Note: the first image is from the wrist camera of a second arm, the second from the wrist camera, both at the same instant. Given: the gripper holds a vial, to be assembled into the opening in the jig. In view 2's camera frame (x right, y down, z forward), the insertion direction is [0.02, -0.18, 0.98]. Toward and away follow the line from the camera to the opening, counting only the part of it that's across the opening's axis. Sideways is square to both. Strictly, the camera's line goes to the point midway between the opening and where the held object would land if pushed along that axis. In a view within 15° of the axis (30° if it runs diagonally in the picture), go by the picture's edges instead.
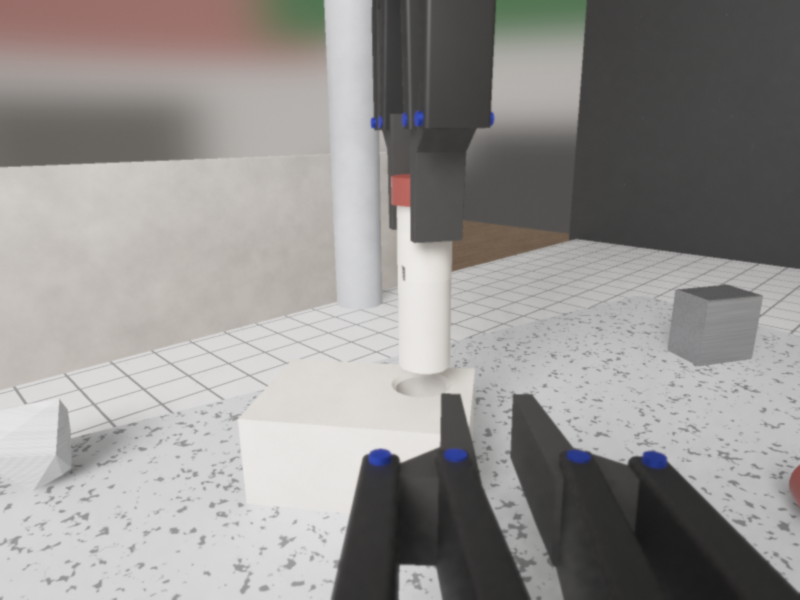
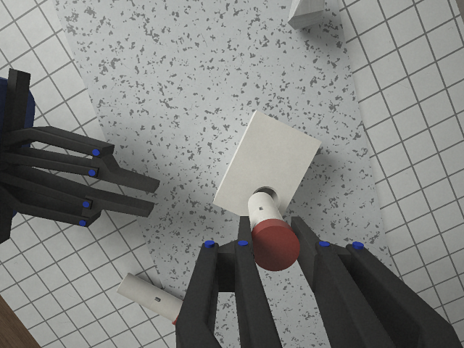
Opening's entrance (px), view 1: [421, 383]
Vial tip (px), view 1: [424, 365]
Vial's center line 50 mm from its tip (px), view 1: [424, 252]
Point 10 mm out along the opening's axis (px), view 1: [421, 363]
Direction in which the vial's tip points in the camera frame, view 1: [0.01, 0.96, 0.28]
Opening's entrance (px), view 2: [265, 200]
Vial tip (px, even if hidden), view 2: [260, 204]
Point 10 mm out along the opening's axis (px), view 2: [267, 204]
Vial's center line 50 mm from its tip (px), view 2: [268, 226]
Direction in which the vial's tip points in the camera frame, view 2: [0.02, -0.18, 0.98]
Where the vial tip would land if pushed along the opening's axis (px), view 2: [259, 200]
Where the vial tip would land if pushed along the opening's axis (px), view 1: [424, 389]
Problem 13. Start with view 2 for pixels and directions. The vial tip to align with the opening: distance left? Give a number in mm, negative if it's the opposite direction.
-5
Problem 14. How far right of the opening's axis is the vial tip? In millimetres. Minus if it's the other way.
-5
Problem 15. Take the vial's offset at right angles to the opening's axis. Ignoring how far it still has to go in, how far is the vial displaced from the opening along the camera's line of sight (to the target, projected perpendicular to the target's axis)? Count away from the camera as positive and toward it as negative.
-2 mm
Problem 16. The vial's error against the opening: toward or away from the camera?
Toward
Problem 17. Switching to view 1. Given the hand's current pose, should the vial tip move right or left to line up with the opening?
Left
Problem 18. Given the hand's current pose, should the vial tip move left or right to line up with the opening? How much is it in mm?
Left, 1 mm
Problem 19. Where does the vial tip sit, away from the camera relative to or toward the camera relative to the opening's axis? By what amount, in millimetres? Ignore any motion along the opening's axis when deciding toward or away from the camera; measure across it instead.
Toward, 6 mm
